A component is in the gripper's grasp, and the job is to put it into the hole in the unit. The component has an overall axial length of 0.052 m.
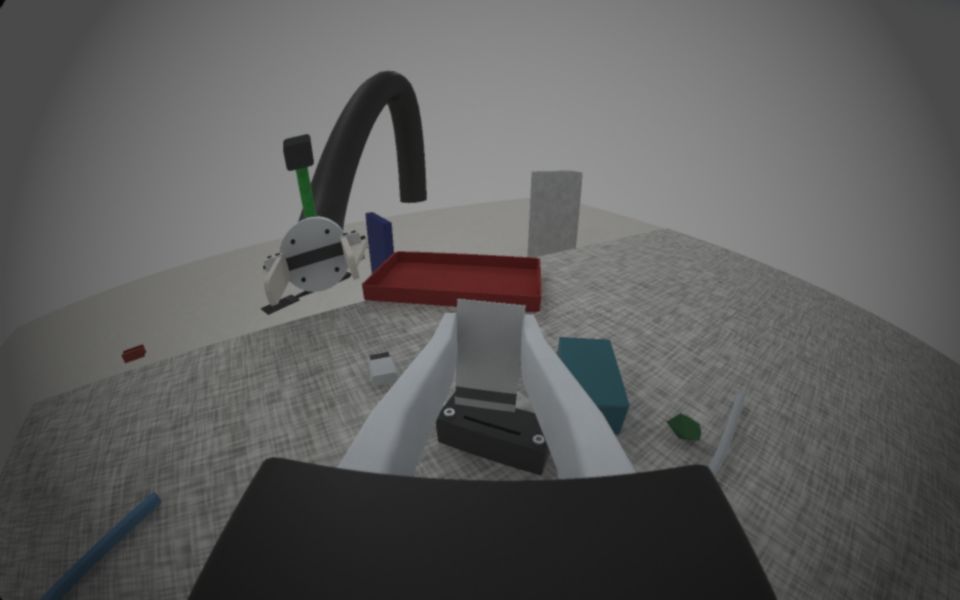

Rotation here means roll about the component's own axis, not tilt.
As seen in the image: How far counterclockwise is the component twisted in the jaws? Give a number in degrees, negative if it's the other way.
-9

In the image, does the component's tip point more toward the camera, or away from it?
Away
